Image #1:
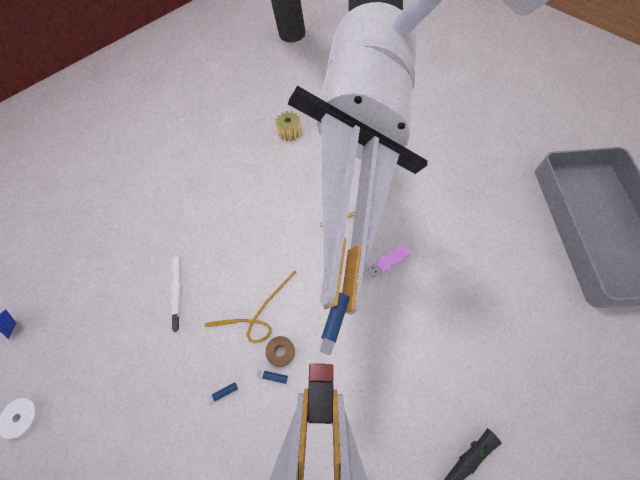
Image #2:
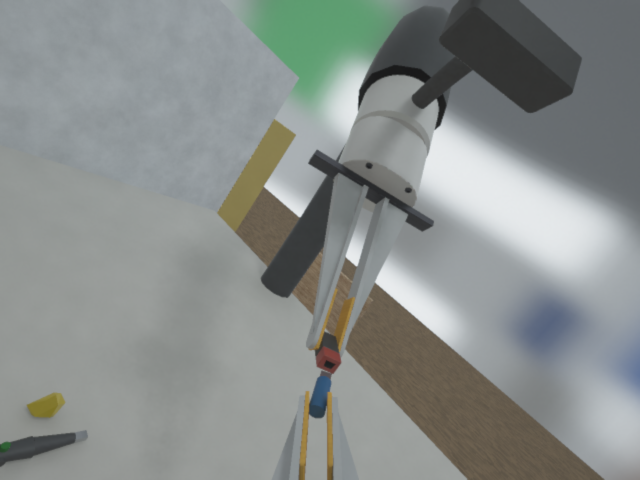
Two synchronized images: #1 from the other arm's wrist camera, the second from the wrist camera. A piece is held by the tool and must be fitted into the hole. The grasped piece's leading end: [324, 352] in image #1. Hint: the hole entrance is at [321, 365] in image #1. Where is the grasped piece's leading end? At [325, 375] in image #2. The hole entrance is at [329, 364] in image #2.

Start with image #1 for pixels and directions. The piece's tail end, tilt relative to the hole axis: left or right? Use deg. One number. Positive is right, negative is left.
+17

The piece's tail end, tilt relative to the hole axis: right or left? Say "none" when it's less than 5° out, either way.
right

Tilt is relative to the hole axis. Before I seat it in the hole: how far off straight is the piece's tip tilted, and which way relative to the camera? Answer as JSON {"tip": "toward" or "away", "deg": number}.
{"tip": "away", "deg": 2}

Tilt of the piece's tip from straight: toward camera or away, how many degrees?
Away, 2°

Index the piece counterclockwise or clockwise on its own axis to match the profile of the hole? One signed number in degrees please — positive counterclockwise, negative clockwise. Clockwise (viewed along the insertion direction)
-17

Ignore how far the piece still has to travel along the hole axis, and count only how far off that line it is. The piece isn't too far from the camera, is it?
Yes, it is.

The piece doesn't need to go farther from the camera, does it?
No, it doesn't.
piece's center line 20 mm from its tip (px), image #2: [319, 397]
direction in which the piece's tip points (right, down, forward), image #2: [0.15, -0.15, 0.98]
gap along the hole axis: 6.0 mm
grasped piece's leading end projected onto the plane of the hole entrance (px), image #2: [324, 367]
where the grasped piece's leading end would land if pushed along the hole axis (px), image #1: [324, 366]

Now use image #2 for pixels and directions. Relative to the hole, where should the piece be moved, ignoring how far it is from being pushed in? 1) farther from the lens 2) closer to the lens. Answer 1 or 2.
2

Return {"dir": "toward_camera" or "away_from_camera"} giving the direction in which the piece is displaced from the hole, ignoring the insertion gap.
{"dir": "away_from_camera"}

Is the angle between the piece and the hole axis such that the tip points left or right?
right

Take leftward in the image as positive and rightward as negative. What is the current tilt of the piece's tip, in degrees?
-12°
